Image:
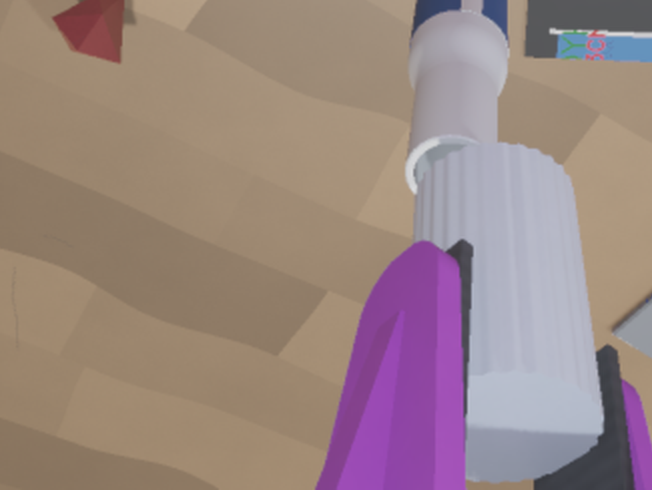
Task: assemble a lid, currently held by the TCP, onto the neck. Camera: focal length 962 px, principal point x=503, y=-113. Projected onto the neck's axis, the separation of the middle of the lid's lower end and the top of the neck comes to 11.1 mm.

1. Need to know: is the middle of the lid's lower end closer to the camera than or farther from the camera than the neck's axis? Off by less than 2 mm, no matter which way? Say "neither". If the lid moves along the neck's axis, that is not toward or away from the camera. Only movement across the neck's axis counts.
Closer
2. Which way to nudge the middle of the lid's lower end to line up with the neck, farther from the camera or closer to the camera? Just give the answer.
Farther
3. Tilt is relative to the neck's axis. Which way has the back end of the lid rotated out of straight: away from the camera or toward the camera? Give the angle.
Away from the camera, 8°
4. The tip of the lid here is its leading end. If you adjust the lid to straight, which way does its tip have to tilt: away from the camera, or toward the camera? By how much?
Away from the camera, 8 degrees
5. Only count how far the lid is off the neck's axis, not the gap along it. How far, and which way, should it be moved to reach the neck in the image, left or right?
5.2 mm left
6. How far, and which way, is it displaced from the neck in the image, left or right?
5.2 mm right
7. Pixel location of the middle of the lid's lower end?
x=494, y=198
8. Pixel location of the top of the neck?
x=451, y=174
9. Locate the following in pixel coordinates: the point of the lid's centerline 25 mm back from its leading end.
x=504, y=421
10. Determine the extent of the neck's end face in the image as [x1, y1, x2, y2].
[405, 136, 497, 210]
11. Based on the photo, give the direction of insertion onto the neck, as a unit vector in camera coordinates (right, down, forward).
[-0.01, -0.40, 0.92]
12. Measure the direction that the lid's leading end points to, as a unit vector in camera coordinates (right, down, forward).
[-0.04, -0.52, 0.85]
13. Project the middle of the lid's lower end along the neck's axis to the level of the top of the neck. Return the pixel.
x=494, y=135
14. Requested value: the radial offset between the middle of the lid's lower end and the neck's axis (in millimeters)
7.9 mm
